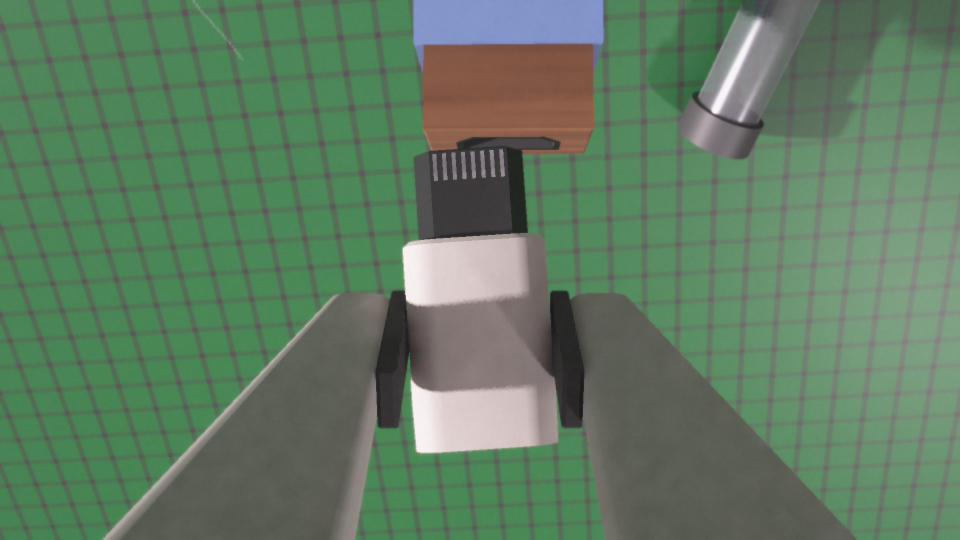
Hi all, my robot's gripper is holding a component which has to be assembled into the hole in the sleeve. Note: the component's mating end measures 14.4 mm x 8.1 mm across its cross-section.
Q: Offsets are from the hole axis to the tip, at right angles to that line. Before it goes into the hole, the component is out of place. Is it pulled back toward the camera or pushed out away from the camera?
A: Pulled back
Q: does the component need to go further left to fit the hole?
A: no
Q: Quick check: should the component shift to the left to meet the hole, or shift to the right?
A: It should shift to the right.
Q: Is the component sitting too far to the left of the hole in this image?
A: Yes
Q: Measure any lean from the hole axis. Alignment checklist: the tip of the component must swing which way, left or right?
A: right
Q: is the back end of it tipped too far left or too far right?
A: right
